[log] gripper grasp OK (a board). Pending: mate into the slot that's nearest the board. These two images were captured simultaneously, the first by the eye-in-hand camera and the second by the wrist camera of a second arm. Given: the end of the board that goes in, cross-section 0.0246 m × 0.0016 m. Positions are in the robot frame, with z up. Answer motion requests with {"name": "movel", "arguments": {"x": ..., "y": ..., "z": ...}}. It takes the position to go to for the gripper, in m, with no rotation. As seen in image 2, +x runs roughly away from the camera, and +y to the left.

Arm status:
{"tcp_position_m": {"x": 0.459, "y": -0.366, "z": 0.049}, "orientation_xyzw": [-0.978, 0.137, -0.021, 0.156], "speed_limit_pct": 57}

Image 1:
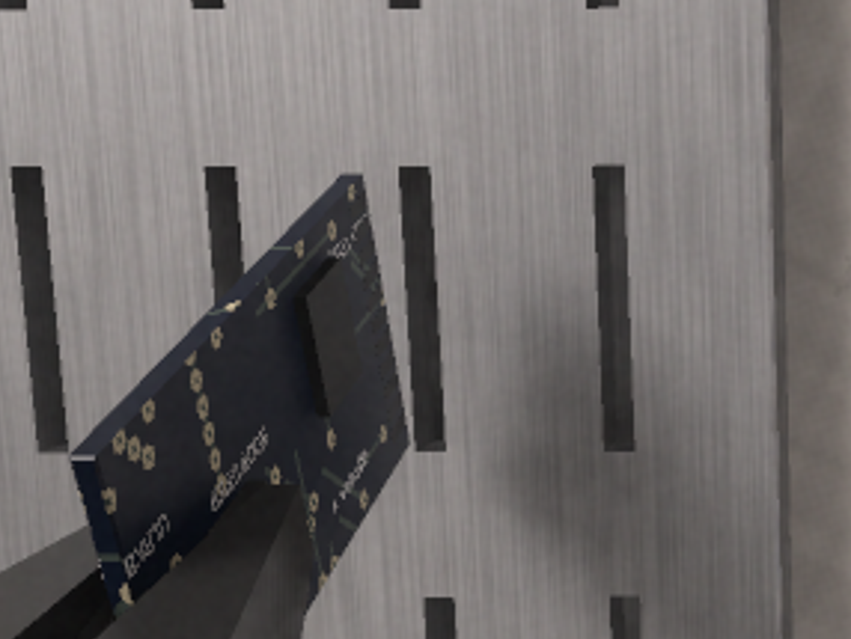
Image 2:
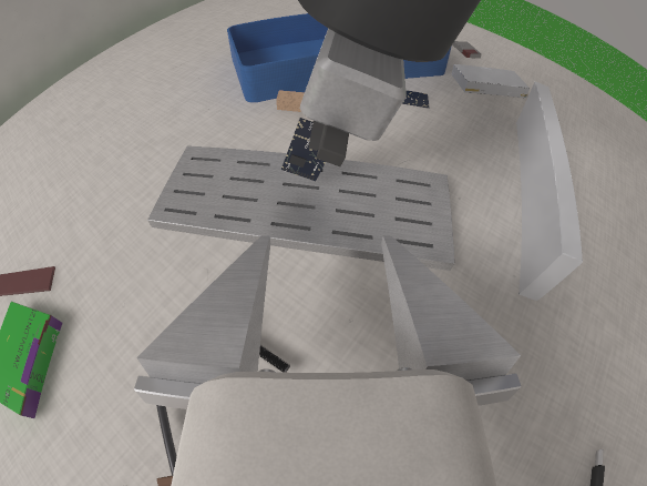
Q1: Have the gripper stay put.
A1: {"name": "movel", "arguments": {"x": 0.459, "y": -0.366, "z": 0.049}}
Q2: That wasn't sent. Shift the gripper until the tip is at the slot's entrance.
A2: {"name": "movel", "arguments": {"x": 0.459, "y": -0.367, "z": 0.038}}
